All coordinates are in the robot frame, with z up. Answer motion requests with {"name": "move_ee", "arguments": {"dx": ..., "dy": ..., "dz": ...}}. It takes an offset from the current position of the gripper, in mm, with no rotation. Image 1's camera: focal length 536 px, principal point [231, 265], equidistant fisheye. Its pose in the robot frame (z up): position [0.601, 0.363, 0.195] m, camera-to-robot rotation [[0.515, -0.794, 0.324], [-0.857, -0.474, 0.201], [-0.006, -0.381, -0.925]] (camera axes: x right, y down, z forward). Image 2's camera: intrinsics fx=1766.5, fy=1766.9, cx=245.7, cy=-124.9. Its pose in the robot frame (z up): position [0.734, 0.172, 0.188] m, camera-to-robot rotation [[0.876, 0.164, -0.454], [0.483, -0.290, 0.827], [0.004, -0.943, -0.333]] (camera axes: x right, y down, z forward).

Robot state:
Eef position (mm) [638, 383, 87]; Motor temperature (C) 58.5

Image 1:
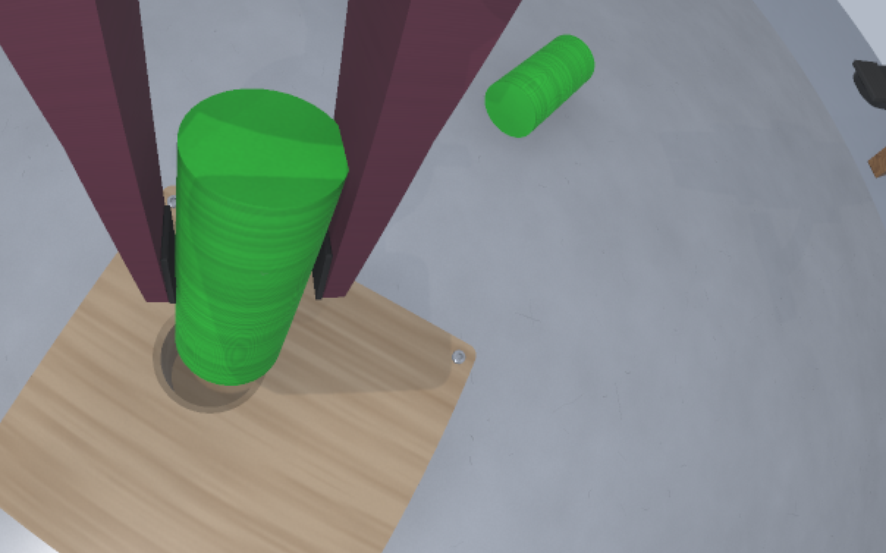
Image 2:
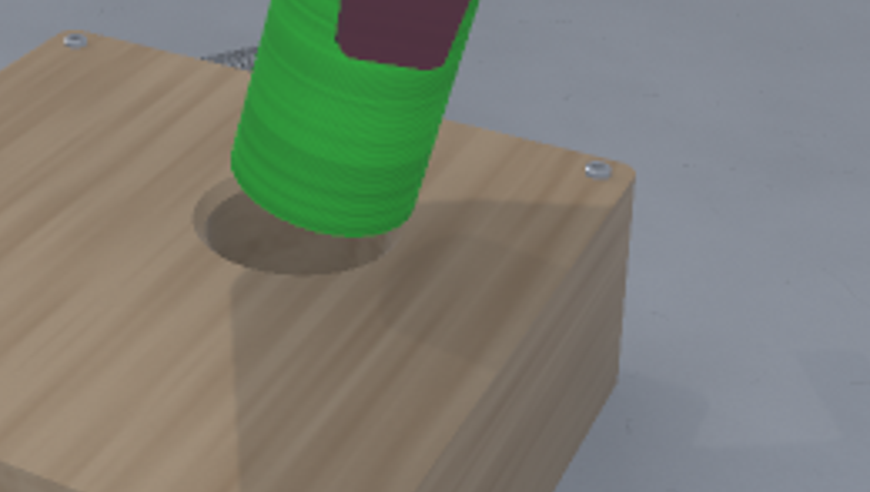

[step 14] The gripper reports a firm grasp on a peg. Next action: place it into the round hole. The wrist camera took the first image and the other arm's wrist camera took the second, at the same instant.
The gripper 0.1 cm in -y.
{"name": "move_ee", "arguments": {"dx": 0, "dy": -1, "dz": 0}}
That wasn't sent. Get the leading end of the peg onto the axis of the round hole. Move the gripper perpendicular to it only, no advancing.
{"name": "move_ee", "arguments": {"dx": -5, "dy": 3, "dz": 0}}
